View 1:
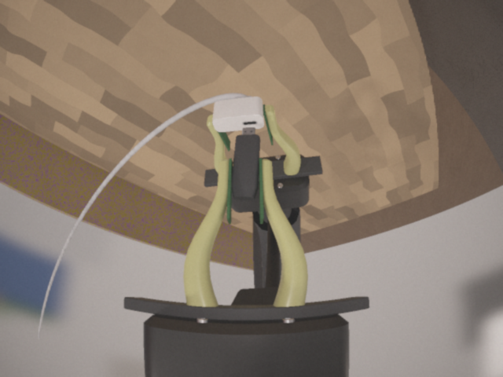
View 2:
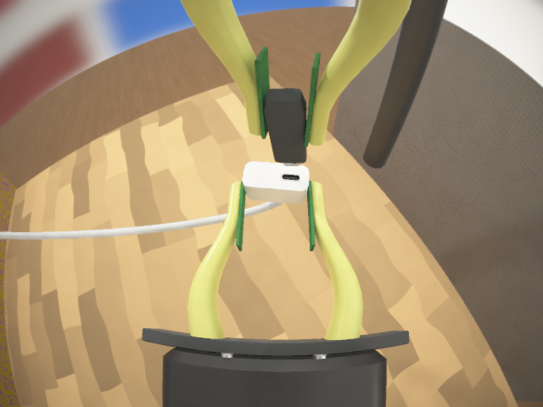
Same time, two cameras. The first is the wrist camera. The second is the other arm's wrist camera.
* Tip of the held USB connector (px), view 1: (249, 128)
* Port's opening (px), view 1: (249, 123)
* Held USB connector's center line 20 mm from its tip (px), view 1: (246, 156)
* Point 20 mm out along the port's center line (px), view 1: (250, 149)
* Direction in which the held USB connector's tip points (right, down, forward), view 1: [0.05, -0.94, 0.34]
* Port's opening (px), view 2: (290, 177)
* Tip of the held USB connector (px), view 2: (291, 164)
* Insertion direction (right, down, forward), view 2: [0.03, 0.41, 0.91]
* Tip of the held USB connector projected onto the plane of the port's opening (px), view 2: (291, 171)
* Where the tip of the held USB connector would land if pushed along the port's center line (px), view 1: (248, 119)

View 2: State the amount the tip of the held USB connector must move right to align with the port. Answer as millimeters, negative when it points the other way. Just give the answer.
0.0

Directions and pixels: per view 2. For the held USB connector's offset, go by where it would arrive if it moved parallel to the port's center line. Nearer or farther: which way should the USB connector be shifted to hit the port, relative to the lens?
Nearer

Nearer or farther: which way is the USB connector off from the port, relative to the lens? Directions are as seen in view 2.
Farther

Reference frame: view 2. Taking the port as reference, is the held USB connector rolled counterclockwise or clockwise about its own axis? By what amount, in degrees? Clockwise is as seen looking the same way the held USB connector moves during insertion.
0.5° counterclockwise

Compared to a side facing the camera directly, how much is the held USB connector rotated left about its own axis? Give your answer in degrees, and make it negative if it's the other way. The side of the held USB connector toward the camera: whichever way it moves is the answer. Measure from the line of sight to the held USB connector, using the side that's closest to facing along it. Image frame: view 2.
+8.7

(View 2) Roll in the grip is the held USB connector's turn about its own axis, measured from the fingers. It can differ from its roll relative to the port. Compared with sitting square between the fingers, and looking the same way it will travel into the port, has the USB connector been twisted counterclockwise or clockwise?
counterclockwise

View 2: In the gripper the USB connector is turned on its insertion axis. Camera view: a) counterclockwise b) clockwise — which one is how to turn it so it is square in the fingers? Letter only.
b

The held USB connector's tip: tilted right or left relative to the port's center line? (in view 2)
Right

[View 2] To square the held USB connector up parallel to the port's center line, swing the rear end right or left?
Right
